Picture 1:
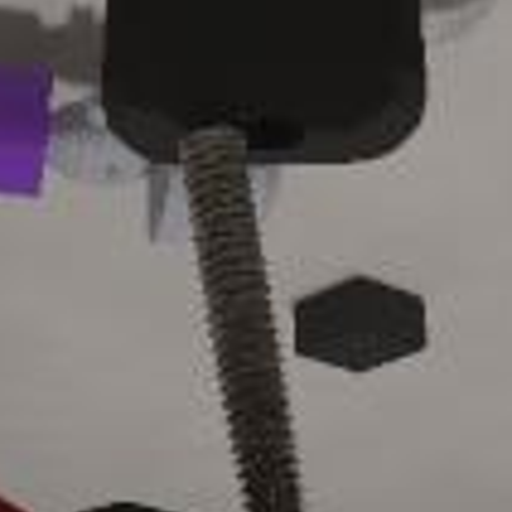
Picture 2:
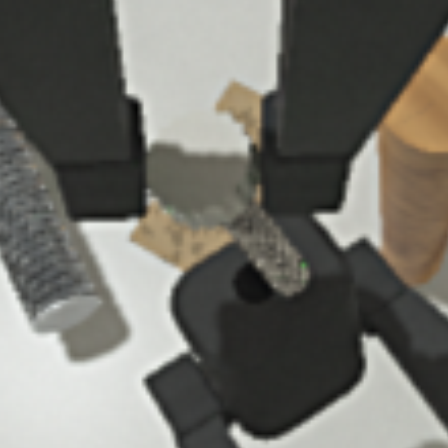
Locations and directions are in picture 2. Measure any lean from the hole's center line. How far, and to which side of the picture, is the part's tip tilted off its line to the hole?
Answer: 9.9° to the right
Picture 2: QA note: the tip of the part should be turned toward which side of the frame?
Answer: Left
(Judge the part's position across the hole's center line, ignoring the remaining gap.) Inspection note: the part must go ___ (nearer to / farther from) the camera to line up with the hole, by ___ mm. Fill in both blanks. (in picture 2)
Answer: Farther from, 2 mm
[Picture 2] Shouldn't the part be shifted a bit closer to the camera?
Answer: No
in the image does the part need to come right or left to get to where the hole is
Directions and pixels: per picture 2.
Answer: left
